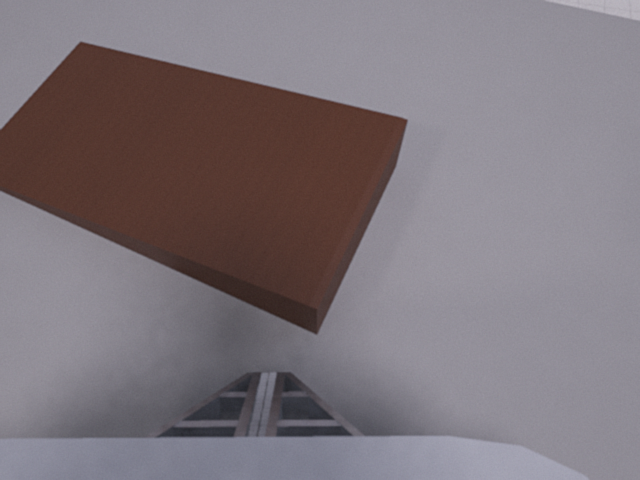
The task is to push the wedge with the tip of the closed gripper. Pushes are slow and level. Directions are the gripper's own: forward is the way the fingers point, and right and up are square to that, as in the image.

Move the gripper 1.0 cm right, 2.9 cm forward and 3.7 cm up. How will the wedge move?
It slides, and turns counterclockwise by about 25° (seen from above).

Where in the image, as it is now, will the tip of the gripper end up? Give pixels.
[314, 208]

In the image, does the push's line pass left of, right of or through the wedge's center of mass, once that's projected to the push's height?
Right of it

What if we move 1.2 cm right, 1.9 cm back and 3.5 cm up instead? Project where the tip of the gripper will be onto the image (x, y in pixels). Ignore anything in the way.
[329, 269]

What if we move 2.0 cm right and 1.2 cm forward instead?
[360, 375]

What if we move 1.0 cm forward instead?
[274, 378]

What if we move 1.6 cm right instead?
[345, 402]
